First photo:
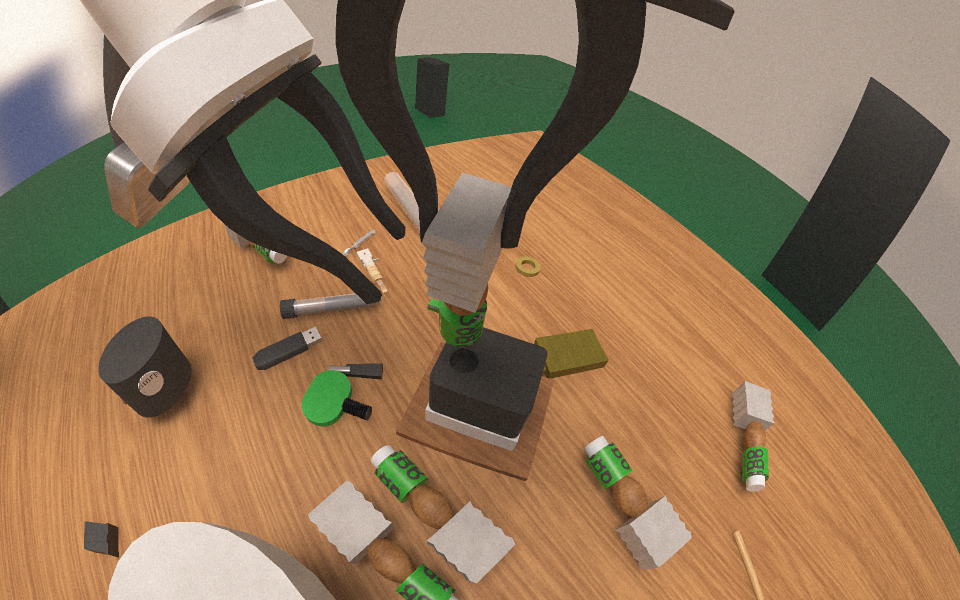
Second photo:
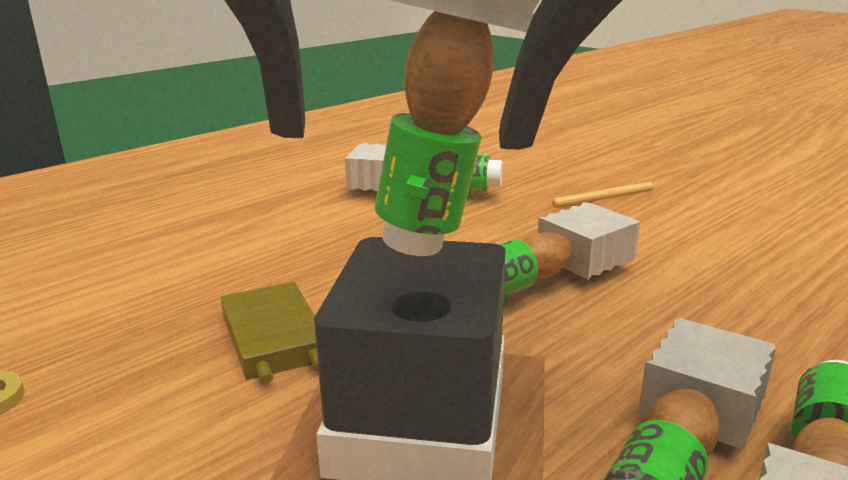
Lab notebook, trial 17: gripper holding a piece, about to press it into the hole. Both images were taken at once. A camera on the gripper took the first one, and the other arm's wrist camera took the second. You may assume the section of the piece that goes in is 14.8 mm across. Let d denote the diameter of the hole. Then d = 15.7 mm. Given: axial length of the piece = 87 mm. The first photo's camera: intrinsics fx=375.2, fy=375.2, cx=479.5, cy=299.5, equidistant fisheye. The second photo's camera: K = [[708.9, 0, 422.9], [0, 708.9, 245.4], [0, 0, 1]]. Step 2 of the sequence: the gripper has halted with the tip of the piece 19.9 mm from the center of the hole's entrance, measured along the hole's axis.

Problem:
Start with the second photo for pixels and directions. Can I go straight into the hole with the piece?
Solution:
Not yet. Tilt the piece's top 12 degrees left, pivoting on its bottom. Shift the piece 2 mm right and 4 mm to the far side. Then guide it straight in.
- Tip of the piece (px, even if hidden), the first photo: (460, 333)
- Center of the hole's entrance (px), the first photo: (464, 360)
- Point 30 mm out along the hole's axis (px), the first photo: (469, 325)
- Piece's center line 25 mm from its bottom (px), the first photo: (462, 308)
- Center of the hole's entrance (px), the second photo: (421, 306)
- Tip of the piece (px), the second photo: (411, 242)
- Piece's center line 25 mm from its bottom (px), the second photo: (433, 144)
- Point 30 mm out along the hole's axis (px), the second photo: (420, 197)
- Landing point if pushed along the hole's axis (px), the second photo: (412, 314)
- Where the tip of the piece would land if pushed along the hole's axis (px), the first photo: (457, 355)
